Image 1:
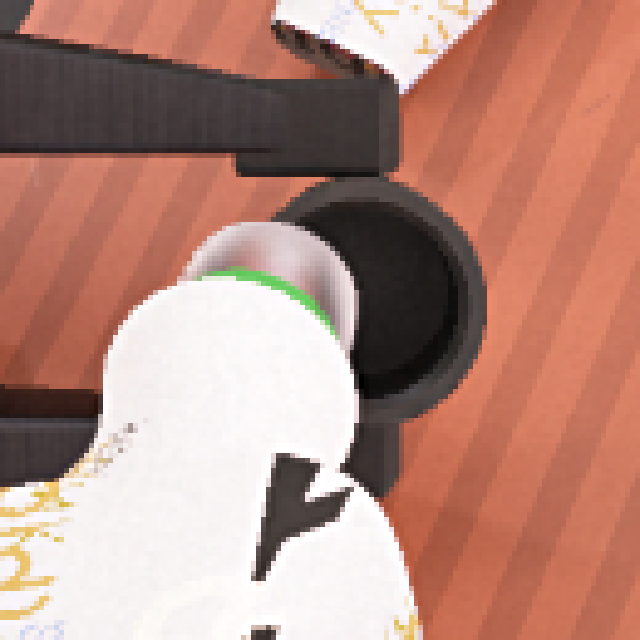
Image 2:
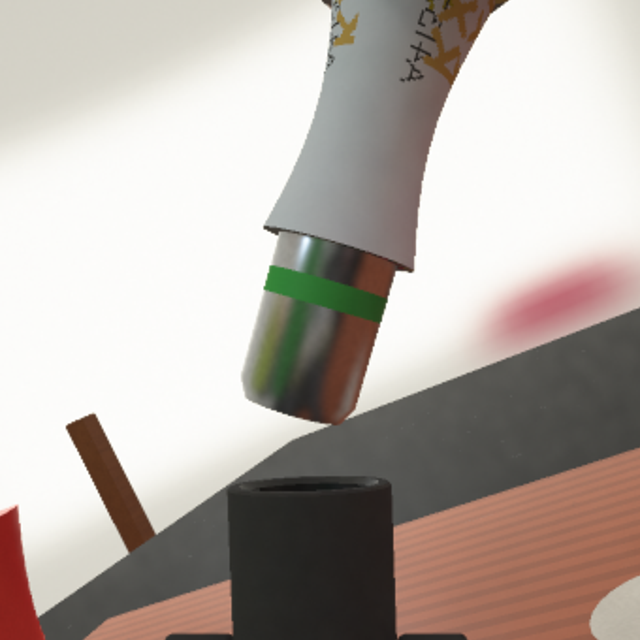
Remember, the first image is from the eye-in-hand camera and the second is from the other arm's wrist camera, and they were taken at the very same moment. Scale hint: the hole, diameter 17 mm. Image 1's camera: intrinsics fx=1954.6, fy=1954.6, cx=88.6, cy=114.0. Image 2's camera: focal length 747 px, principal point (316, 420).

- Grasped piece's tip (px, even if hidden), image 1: (272, 294)
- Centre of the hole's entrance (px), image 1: (361, 304)
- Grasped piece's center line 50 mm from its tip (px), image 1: (137, 610)
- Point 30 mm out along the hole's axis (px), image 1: (362, 337)
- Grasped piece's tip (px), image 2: (293, 409)
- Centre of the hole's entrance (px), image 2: (309, 483)
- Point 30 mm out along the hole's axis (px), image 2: (301, 260)
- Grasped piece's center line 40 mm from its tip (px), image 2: (385, 84)
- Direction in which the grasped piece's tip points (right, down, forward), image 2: [-0.28, 0.95, 0.14]
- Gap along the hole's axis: 10.1 mm
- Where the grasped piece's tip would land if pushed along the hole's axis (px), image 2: (295, 489)
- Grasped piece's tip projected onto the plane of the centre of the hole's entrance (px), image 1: (277, 286)
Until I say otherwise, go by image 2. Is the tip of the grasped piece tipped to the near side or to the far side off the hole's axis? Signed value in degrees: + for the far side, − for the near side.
8
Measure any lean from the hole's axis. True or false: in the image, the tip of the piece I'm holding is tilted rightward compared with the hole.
False
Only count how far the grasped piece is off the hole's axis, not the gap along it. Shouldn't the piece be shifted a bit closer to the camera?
No
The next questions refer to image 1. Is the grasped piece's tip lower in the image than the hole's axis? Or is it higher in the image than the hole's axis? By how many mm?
Higher, 1.6 mm
